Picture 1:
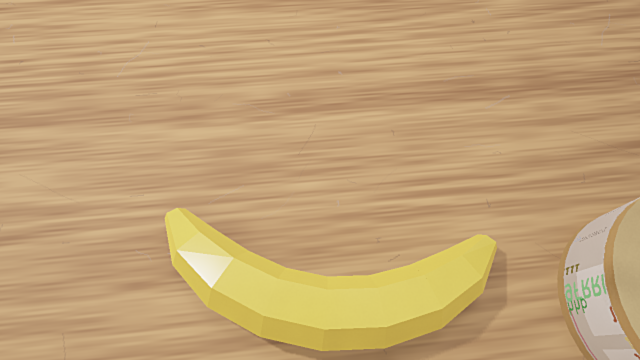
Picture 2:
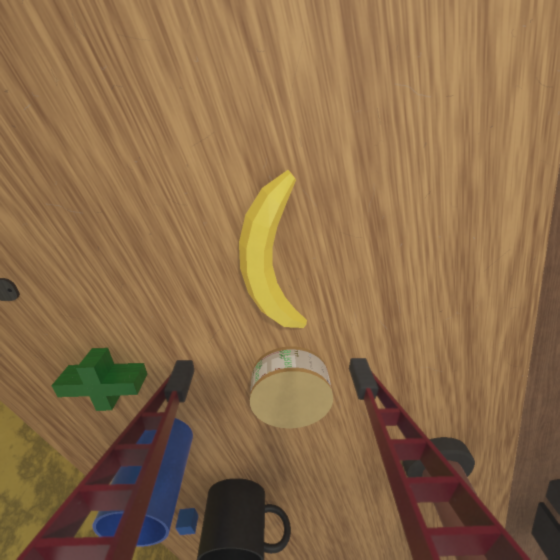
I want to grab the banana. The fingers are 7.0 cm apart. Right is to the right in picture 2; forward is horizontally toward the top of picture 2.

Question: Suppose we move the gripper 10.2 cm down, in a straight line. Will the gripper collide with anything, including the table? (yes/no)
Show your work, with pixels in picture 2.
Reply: Path of the gripper's tip: [272, 364] to [271, 266]
Height above the table: 13.9 cm to 3.7 cm
Nothing is in the way.
Answer: no

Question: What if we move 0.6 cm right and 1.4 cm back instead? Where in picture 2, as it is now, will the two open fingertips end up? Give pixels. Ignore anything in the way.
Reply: [212, 386] and [359, 384]

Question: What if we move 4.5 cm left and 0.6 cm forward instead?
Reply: [88, 357] and [249, 355]

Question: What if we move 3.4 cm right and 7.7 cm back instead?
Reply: [272, 462] and [392, 460]
